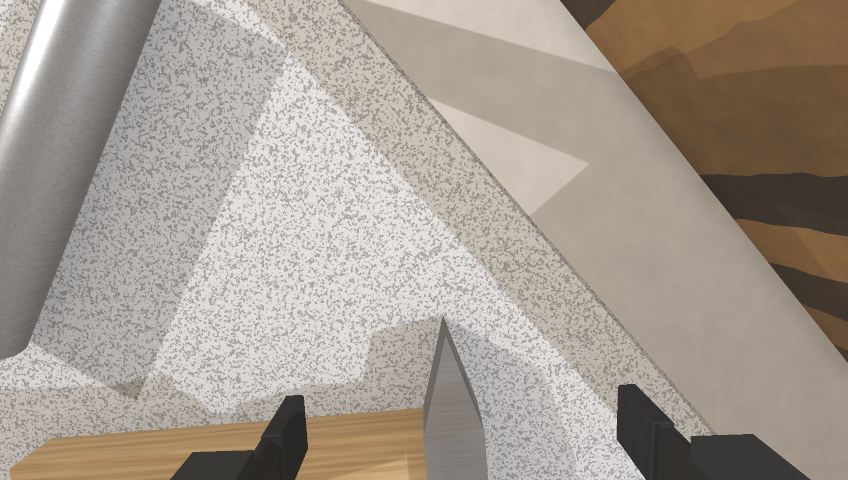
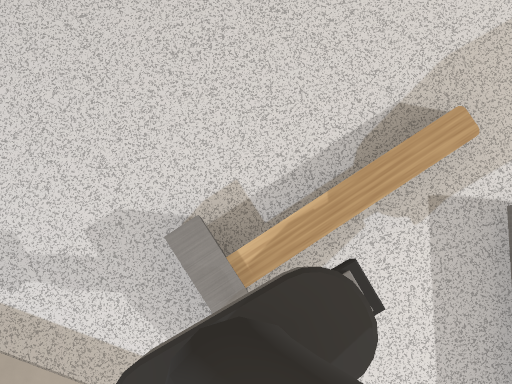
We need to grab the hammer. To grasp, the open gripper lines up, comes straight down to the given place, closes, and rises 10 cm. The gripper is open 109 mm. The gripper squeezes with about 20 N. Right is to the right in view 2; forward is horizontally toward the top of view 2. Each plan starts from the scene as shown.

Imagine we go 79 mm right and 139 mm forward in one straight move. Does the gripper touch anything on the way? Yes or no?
No

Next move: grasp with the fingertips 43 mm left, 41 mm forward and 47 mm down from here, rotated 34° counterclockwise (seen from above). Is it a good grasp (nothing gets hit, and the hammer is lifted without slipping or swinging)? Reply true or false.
true

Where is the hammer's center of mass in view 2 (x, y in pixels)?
[231, 269]

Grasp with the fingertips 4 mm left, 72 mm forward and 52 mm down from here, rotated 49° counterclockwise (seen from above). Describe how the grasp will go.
A finger hits the hammer on the way in.

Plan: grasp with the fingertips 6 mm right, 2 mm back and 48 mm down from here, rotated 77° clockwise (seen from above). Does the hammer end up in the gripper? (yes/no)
no

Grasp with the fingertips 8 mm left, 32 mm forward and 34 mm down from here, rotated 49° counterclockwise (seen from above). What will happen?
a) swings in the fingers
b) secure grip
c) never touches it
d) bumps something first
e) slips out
b

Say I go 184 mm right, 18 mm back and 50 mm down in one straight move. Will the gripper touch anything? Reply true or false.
true
